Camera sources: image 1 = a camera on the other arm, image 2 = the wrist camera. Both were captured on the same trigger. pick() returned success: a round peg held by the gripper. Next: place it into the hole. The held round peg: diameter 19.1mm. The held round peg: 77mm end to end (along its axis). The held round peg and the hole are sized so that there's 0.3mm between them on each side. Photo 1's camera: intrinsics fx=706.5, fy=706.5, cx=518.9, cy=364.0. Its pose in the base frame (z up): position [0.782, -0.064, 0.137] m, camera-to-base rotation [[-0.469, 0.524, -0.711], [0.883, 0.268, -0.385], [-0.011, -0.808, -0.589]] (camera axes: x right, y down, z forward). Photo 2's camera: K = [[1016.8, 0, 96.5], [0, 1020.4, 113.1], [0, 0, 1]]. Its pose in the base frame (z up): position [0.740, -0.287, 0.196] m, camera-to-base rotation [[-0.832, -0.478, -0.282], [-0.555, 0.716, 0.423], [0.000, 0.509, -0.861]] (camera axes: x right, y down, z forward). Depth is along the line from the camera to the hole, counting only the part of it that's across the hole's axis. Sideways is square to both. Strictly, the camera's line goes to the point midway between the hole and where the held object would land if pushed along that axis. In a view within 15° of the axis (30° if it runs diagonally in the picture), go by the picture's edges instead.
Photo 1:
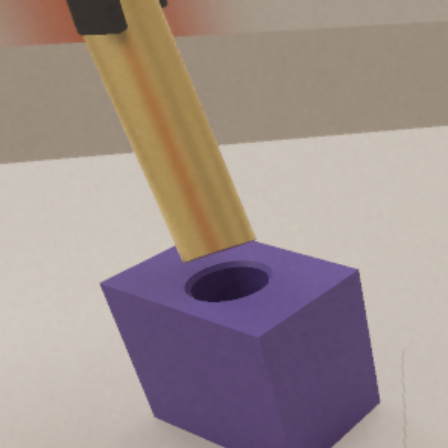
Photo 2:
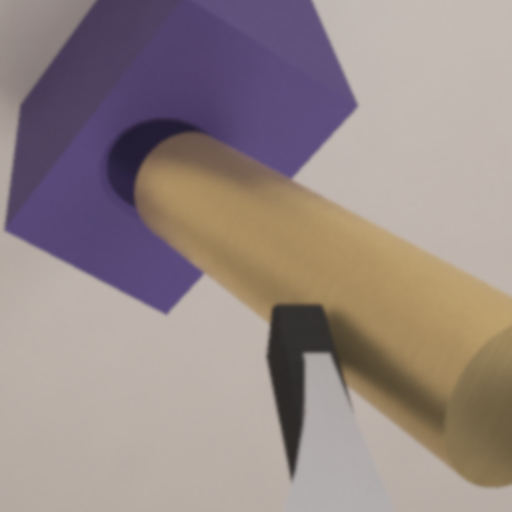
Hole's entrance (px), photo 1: (229, 280)
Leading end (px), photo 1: (220, 251)
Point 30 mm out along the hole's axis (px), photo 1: (197, 169)
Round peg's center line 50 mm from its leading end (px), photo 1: (136, 54)
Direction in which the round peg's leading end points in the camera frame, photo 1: [0.31, 0.92, 0.24]
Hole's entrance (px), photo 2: (161, 171)
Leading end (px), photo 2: (185, 186)
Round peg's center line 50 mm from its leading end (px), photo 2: (363, 302)
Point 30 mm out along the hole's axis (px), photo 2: (172, 281)
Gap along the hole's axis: 6.7 mm
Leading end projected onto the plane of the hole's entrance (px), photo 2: (182, 165)
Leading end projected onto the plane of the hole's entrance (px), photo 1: (227, 273)
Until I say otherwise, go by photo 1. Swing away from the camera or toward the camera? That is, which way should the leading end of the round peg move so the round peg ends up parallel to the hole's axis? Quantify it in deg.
Away, 26.2°
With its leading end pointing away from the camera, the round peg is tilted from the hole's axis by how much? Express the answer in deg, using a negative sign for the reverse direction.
-26.2
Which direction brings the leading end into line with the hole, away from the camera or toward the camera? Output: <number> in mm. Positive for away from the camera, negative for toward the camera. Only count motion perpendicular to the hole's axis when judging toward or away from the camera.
-3.9
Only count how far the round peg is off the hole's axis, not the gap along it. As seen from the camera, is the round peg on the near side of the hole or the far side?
far
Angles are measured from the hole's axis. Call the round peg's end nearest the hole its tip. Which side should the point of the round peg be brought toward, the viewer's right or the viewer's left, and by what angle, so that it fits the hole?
The viewer's left, 6.9°
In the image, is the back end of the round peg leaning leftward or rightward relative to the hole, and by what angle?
Leftward, 6.9°
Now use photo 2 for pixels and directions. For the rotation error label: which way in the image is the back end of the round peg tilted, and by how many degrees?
Right, 23.8°
